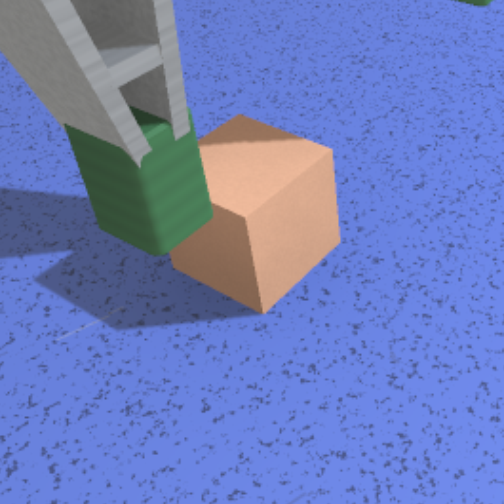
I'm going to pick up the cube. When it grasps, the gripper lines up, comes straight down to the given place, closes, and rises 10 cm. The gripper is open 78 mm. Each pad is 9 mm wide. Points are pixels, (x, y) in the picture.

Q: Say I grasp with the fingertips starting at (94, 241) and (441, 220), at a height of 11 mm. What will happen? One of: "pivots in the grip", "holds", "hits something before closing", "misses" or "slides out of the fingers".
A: holds
